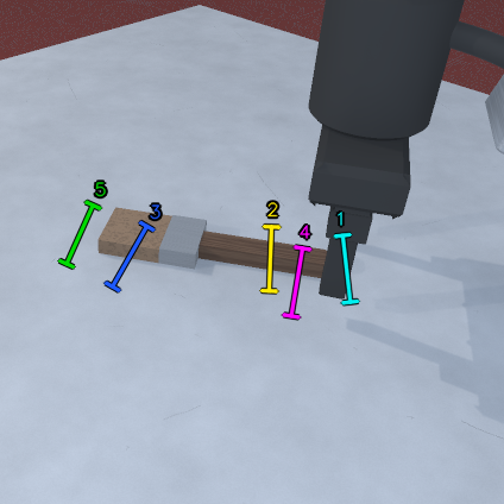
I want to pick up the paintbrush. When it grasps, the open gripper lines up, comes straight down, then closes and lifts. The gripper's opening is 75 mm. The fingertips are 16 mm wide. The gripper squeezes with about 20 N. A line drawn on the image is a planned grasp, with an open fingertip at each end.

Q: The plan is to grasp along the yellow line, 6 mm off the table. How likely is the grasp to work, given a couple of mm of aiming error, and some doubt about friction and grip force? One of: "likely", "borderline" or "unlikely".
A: likely
